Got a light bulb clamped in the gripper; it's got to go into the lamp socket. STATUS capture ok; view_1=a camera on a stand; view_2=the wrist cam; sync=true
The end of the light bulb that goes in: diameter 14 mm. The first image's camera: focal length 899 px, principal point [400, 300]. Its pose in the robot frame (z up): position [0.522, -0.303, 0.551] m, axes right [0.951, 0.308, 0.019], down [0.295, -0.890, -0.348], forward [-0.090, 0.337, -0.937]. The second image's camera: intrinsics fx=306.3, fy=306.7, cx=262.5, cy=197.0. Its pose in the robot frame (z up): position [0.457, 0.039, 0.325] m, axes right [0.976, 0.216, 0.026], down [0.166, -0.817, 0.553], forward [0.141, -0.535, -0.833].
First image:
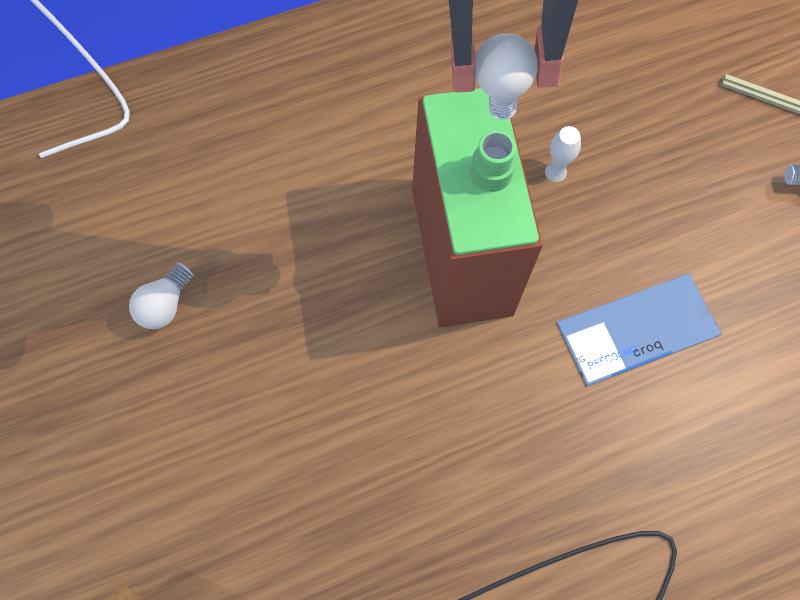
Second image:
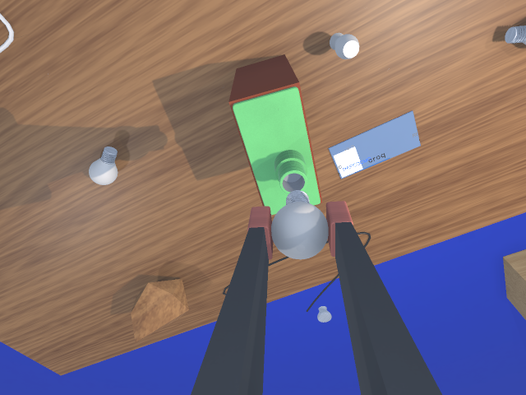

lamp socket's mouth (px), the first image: [497, 146]
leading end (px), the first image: [502, 108]
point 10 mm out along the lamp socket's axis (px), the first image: [499, 136]
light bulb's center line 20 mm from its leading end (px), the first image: [504, 82]
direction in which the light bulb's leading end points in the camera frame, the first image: [0.06, 0.42, 0.91]
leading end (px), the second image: [297, 199]
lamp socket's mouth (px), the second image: [293, 183]
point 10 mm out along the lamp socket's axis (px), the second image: [295, 190]
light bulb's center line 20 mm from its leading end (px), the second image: [298, 218]
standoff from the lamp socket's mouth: 2.75 cm
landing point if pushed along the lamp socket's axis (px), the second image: [292, 176]
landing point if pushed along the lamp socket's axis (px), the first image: [496, 137]
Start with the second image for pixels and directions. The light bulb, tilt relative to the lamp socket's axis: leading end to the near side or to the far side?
far side
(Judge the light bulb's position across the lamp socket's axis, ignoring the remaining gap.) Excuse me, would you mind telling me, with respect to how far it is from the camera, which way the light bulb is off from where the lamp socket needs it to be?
Too near the camera
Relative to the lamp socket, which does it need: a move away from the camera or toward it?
away
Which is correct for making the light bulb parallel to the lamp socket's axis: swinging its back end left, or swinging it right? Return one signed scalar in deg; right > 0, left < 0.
4.0
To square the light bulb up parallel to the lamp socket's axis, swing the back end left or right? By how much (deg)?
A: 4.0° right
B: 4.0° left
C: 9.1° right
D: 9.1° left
A
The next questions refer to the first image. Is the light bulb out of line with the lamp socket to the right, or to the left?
left
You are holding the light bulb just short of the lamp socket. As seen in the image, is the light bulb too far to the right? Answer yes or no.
No
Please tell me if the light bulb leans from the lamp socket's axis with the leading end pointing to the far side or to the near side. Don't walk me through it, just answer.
near side
